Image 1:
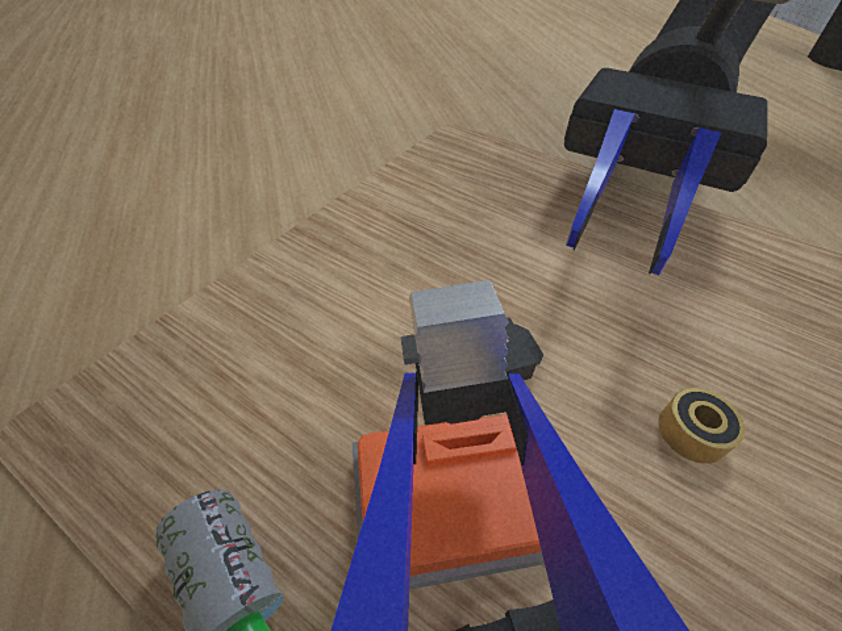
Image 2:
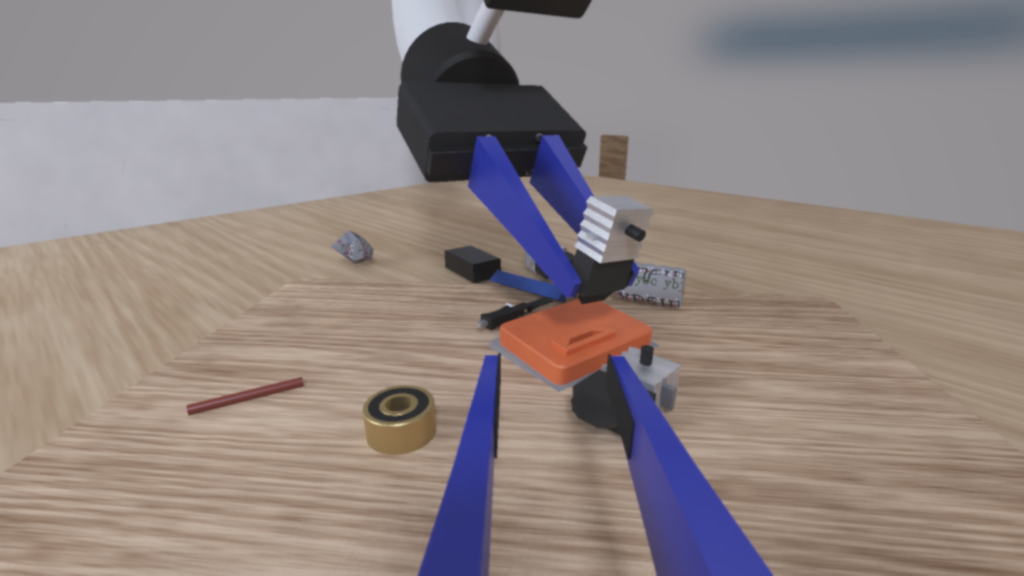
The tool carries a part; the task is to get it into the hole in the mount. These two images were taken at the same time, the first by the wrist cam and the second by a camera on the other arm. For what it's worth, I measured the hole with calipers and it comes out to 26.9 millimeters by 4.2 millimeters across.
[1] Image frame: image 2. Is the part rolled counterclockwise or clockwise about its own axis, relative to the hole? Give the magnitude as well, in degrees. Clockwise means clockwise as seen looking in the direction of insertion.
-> Clockwise, 2 deg

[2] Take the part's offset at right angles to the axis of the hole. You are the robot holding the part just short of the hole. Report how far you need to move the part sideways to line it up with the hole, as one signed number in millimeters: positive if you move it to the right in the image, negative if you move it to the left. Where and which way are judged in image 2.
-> -1.5 mm

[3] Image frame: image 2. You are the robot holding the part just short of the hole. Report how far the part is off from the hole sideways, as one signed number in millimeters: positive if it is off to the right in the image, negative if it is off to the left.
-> +1.5 mm

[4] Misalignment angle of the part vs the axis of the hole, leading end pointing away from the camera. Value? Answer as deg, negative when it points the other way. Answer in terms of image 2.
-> 1

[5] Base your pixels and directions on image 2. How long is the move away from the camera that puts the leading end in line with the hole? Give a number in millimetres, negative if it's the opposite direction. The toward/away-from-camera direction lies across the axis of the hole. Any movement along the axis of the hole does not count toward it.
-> -3.7

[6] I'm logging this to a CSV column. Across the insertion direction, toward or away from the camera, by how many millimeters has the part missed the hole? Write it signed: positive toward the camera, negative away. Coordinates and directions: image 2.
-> -3.7

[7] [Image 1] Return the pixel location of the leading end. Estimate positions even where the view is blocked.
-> (464, 419)

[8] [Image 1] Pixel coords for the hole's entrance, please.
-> (469, 441)

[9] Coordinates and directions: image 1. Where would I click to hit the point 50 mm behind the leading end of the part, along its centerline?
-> (456, 308)

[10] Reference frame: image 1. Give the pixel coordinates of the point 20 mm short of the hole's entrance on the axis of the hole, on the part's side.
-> (474, 411)

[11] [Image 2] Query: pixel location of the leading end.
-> (591, 301)

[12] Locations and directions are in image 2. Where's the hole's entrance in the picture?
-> (584, 335)

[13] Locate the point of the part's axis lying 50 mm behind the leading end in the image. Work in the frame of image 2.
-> (620, 207)

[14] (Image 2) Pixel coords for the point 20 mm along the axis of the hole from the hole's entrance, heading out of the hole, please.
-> (588, 300)

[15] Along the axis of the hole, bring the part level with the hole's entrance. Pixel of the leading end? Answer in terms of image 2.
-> (587, 332)

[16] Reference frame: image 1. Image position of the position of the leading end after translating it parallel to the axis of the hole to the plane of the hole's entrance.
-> (460, 445)
